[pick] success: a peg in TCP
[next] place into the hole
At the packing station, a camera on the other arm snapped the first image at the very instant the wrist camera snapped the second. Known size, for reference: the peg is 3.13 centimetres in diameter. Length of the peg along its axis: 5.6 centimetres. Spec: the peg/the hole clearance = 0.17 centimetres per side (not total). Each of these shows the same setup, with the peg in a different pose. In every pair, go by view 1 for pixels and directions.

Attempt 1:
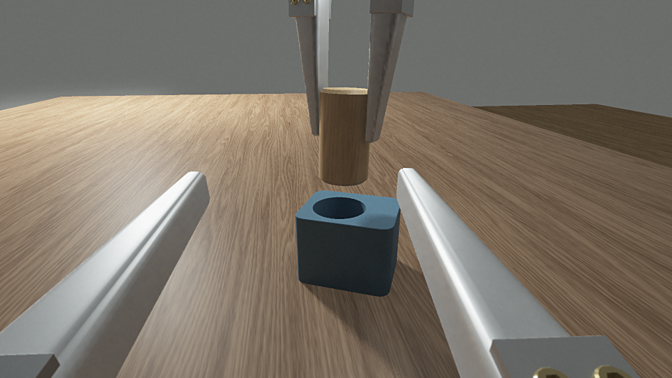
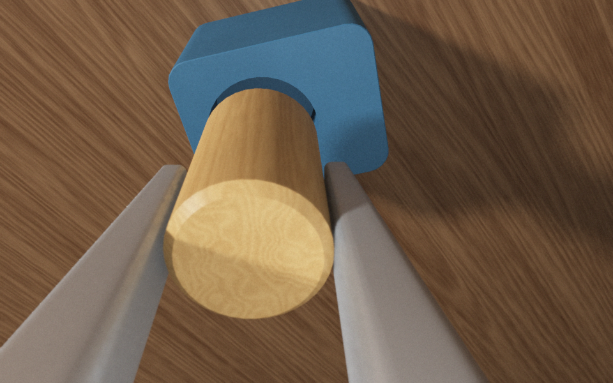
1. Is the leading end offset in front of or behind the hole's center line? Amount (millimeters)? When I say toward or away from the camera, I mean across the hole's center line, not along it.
behind, 4 mm
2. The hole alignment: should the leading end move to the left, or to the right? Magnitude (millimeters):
left, 2 mm

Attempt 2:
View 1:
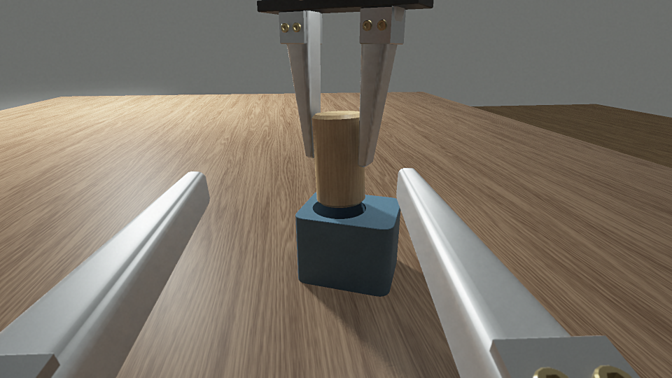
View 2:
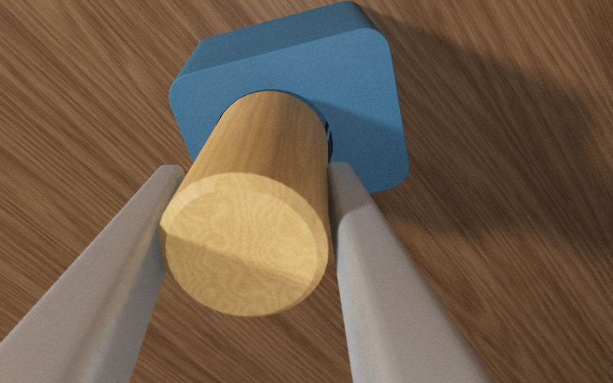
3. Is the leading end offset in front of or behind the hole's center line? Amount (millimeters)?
behind, 2 mm
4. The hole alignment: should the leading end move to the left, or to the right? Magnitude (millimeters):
left, 1 mm

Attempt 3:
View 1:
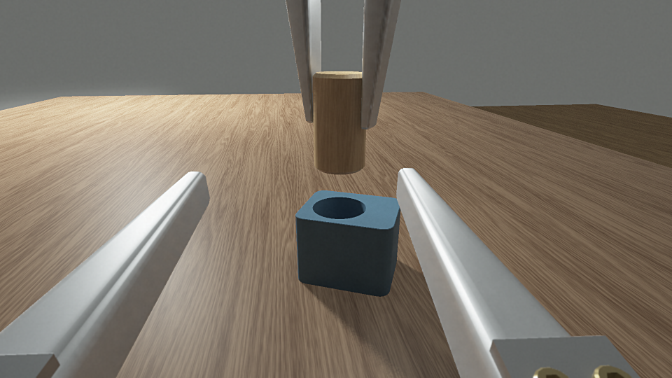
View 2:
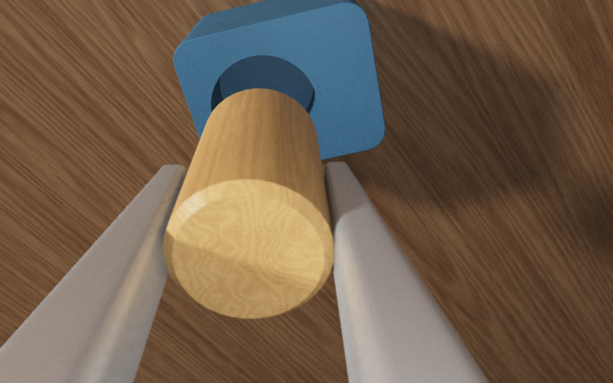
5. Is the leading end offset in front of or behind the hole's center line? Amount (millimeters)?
0 mm
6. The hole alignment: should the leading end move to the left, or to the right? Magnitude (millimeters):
0 mm
